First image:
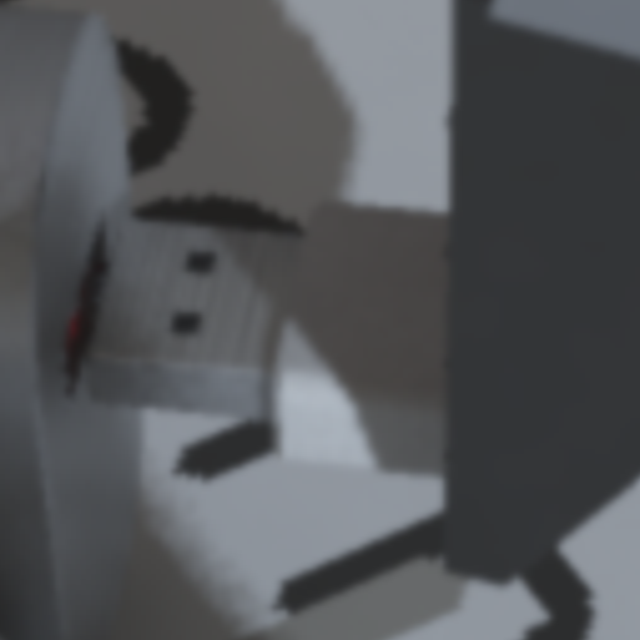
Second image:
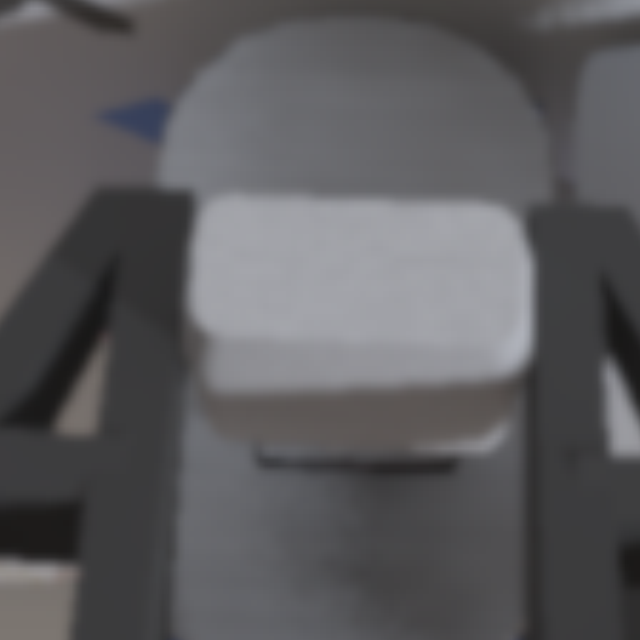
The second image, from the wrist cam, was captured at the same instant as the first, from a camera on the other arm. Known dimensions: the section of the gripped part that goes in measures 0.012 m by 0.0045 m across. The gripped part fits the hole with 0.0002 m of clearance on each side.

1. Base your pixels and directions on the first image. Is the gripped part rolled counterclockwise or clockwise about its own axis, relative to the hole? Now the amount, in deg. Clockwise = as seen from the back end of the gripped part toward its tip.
0 degrees
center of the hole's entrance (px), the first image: [85, 309]
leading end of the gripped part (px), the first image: [105, 310]
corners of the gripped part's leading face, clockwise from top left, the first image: [120, 216], [125, 268], [89, 405], [84, 353]
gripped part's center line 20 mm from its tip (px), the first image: [421, 341]
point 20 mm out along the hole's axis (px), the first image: [400, 341]
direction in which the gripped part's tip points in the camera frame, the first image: [-0.99, -0.12, 0.10]
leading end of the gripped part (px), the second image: [357, 427]
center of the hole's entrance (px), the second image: [357, 430]
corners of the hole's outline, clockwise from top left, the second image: [262, 389], [454, 396], [453, 470], [258, 463]
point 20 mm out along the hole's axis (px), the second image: [358, 355]
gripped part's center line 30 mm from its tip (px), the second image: [357, 300]
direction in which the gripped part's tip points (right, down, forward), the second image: [-0.03, 0.49, 0.87]
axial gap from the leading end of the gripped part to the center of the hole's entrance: 1 mm
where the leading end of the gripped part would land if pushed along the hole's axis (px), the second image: [357, 431]
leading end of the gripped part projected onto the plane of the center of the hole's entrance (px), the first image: [85, 308]
